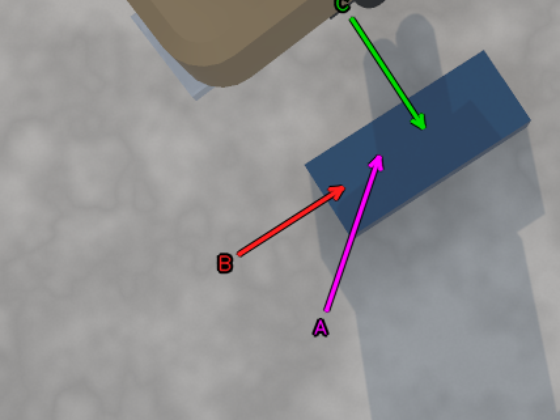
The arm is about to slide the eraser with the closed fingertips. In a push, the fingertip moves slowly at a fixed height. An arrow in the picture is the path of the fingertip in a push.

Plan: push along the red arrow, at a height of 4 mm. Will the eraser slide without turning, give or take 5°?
Yes
